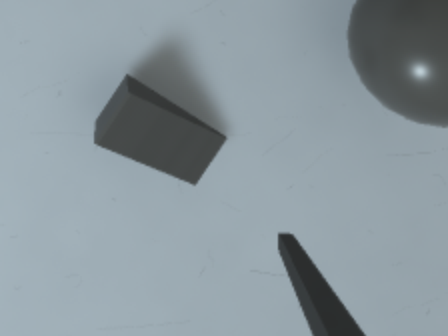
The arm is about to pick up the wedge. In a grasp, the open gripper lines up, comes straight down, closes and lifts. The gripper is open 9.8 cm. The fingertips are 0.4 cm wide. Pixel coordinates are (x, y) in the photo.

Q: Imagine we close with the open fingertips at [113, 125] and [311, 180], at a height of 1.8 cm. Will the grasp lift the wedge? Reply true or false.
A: false
